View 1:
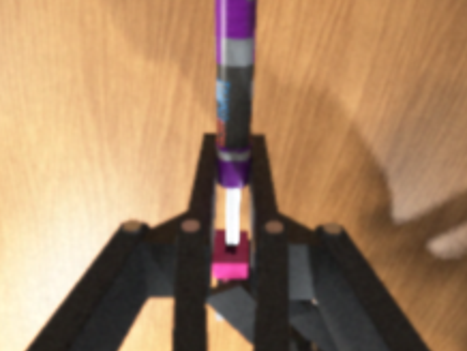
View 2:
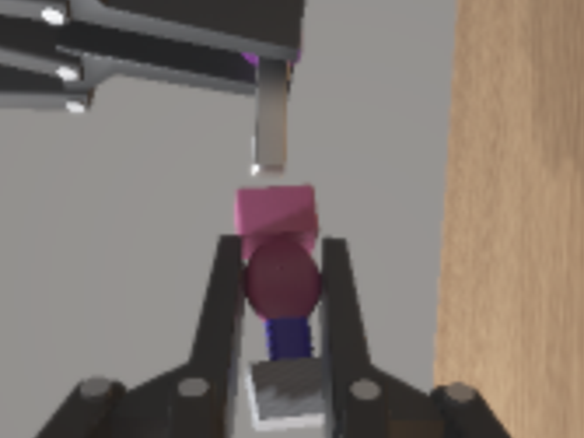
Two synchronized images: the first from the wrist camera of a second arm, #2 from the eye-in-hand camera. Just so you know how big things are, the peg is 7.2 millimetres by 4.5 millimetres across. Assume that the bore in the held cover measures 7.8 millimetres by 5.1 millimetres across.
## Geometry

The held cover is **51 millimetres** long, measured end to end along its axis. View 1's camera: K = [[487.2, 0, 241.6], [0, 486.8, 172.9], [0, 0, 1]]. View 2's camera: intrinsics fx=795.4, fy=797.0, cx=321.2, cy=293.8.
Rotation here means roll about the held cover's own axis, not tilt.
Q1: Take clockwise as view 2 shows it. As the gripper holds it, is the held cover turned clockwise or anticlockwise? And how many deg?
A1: 4.8 degrees clockwise
